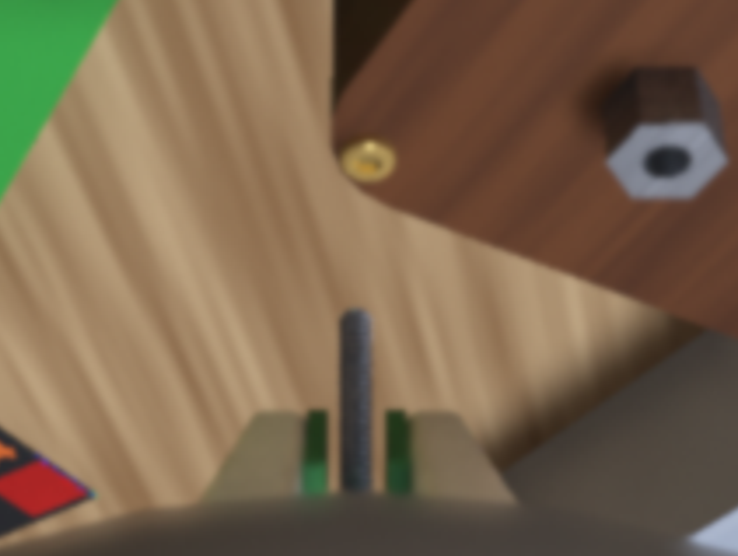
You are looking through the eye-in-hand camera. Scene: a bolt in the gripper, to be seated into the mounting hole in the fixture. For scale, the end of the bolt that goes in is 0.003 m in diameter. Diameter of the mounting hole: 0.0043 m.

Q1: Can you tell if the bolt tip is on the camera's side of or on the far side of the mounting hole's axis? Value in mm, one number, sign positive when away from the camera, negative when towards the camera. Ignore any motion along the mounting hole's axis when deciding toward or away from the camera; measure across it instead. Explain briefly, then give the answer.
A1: Leading end at (355, 317), mounting hole at (667, 162)
Gap along the axis ≈ 8.5 mm
Pushed straight in, it lands at (355, 244)
Its miss has a component of 62.8 px away from the camera
Scale that way ≈ 7.65 px/mm
Offset = 62.8 / 7.65 = 8.2 mm
=> +8.2
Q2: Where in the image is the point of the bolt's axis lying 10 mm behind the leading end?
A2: (355, 408)
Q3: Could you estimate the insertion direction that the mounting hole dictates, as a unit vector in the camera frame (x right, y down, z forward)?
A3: [0.00, -0.81, 0.58]
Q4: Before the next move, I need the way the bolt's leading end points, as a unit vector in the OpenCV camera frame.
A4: [0.00, -0.81, 0.58]
